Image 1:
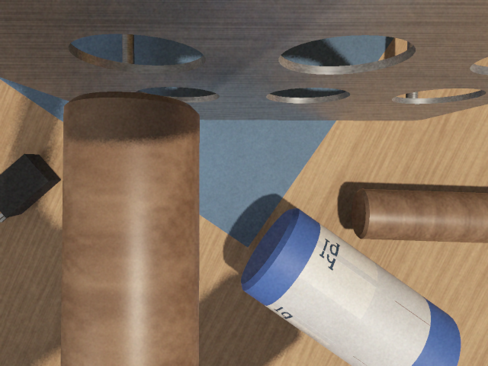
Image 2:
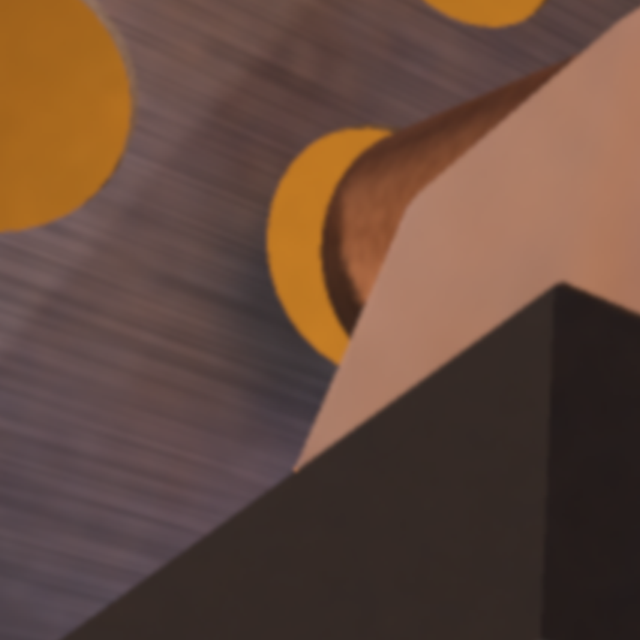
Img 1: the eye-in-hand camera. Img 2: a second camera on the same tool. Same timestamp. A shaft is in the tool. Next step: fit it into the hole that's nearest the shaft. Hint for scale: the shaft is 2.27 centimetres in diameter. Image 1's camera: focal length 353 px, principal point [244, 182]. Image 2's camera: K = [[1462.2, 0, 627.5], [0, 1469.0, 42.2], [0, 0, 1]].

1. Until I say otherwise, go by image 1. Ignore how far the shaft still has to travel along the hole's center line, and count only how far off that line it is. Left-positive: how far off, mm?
1.0 mm

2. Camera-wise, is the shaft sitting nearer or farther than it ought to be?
nearer

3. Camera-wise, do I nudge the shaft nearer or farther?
farther

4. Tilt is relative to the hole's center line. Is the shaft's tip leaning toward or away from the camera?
It's leaning away from the camera.

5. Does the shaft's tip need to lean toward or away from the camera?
It needs to lean toward the camera.

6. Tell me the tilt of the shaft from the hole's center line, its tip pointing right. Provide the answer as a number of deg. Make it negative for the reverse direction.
1.0

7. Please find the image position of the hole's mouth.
[140, 57]

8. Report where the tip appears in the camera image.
[135, 107]

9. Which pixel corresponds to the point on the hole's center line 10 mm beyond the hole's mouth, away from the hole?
[141, 112]

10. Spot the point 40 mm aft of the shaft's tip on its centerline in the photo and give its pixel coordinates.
[133, 335]

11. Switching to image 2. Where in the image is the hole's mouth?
[387, 248]

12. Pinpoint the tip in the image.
[435, 256]

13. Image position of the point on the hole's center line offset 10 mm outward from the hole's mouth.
[442, 224]

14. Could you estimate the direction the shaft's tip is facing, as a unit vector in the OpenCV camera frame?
[-0.59, 0.24, 0.77]

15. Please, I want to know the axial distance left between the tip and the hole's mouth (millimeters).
9.5 mm

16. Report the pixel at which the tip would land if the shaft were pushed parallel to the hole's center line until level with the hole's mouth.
[382, 277]

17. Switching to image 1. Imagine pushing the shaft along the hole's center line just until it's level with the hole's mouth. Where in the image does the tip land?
[134, 52]

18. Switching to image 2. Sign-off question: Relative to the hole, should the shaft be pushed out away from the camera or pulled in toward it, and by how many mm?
Out away from the camera, 1.7 mm

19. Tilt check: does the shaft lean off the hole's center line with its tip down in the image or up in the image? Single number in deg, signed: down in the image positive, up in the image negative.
-3.3

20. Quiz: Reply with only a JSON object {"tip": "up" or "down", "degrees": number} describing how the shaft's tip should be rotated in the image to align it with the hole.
{"tip": "down", "degrees": 3.3}
